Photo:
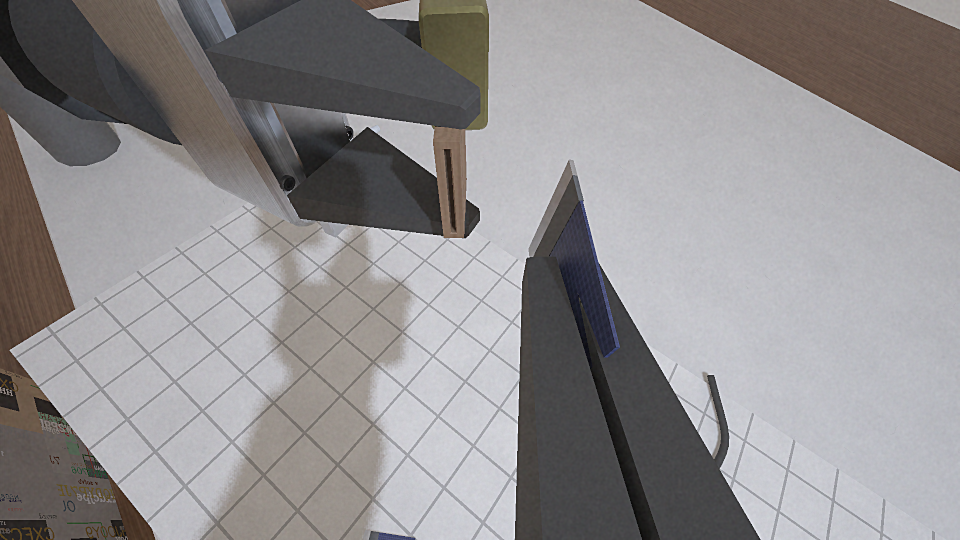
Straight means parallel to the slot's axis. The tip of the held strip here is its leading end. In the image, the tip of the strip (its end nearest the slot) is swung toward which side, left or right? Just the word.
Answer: left

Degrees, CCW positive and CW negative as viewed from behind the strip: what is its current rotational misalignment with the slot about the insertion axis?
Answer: -9.6°

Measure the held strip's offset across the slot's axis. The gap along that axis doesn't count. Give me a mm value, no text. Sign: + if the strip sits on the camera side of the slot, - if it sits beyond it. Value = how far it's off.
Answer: 6.1

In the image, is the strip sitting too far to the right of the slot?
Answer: Yes

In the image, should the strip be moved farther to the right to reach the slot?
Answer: No

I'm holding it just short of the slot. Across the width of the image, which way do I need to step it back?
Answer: To the left.

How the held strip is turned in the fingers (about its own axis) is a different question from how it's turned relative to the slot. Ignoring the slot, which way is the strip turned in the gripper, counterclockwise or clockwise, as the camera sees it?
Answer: It's turned clockwise in the gripper.

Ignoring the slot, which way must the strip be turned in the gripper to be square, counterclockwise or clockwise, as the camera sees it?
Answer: It must be turned counterclockwise in the gripper.
